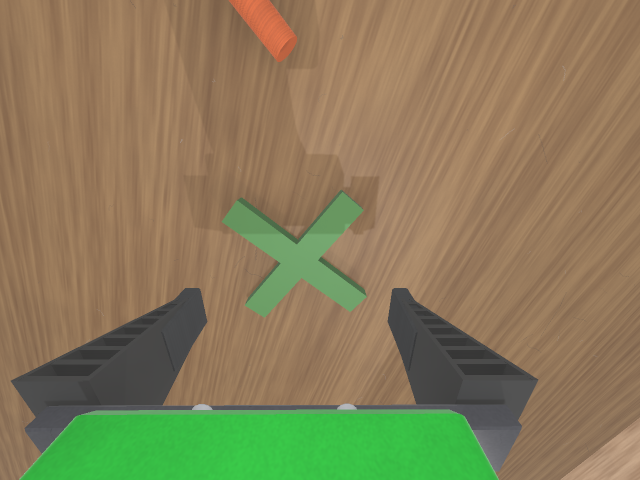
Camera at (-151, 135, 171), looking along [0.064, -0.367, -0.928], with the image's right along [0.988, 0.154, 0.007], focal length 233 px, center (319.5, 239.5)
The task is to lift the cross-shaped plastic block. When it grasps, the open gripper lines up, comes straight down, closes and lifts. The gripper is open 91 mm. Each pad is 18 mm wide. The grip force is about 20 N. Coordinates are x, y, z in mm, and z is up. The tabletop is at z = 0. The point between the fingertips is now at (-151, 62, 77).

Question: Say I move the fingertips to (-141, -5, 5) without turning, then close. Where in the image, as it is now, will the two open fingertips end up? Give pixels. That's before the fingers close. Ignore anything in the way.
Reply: (254, 317) and (356, 317)

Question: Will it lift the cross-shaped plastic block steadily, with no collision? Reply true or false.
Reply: false

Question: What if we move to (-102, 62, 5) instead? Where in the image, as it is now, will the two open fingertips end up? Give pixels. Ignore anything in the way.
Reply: (308, 255) and (422, 255)

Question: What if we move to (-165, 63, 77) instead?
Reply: (173, 299) and (360, 299)
